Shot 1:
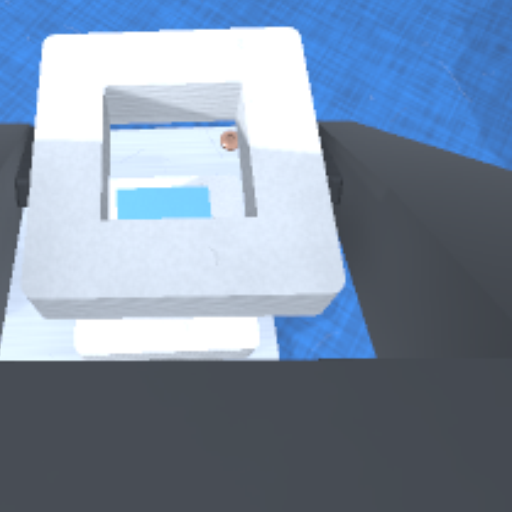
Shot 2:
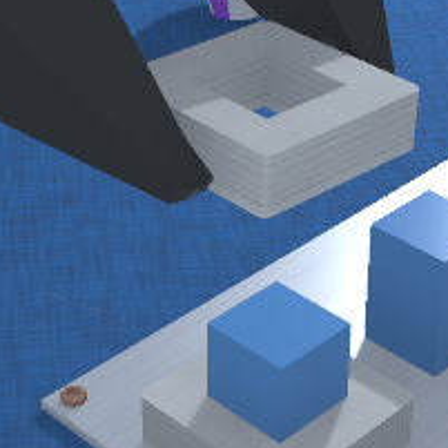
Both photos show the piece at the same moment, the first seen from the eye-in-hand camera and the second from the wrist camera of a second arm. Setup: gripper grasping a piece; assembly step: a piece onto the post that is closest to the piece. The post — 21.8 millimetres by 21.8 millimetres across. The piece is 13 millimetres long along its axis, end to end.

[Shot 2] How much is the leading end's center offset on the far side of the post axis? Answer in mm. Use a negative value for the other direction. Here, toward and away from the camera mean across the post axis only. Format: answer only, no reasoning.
4

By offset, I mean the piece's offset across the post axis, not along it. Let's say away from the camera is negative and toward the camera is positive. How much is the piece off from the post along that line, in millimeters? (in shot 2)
-4 mm

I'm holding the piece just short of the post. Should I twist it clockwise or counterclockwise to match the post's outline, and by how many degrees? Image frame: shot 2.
Counterclockwise, 1.6 degrees.

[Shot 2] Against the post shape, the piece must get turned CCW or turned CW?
CCW

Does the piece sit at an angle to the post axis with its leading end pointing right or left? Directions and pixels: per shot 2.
left
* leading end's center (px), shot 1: (175, 181)
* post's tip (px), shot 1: (165, 232)
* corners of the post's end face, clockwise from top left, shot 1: (116, 188), (208, 185), (218, 280), (118, 283)
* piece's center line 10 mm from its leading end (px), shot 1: (175, 156)
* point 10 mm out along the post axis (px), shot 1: (166, 217)
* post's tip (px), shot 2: (278, 323)
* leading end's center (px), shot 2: (263, 141)
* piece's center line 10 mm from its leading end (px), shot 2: (266, 97)
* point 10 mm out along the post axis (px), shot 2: (279, 285)
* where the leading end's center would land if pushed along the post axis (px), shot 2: (260, 312)
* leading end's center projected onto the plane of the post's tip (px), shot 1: (166, 256)
